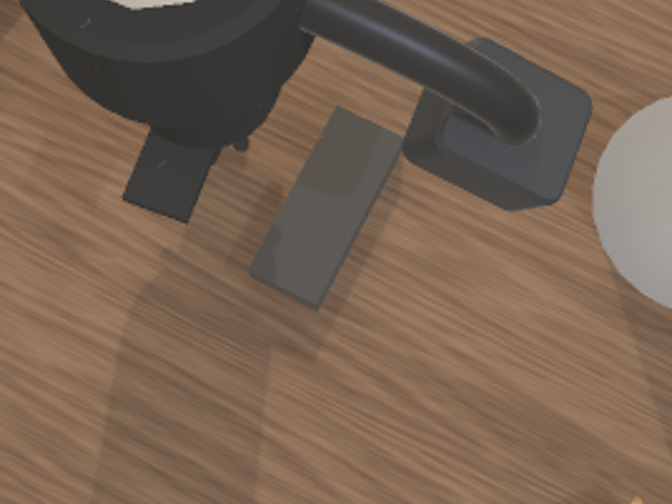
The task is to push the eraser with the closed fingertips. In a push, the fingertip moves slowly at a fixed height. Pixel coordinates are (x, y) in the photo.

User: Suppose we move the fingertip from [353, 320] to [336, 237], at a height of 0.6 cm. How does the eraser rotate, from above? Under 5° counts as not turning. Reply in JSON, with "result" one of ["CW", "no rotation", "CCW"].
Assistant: {"result": "CW"}
